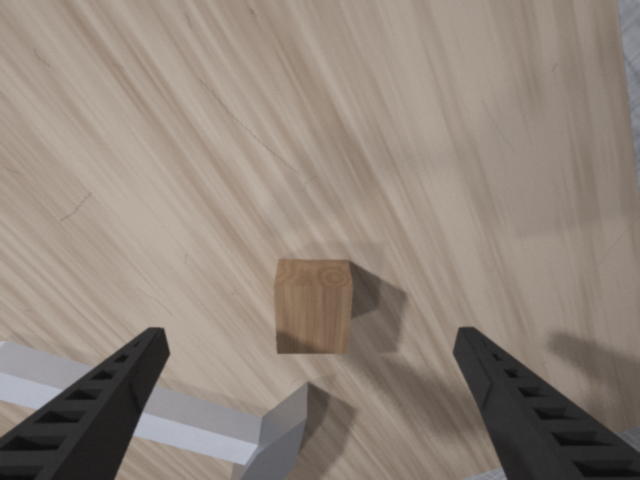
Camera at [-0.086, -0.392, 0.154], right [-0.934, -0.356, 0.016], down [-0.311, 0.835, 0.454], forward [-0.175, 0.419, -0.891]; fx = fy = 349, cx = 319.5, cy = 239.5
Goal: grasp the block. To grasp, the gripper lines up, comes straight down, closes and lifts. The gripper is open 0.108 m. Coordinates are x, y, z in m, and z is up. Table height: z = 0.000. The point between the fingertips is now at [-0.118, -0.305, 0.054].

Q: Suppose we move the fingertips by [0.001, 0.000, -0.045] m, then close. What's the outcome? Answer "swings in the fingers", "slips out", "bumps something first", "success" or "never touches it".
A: success

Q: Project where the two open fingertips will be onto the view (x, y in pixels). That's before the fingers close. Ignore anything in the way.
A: [200, 274] and [421, 274]

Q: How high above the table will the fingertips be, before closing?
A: 0.009 m

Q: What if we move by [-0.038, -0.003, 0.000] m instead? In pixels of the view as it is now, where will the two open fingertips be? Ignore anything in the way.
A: [267, 359] and [542, 359]

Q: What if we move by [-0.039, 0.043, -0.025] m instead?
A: [248, 386] and [458, 385]
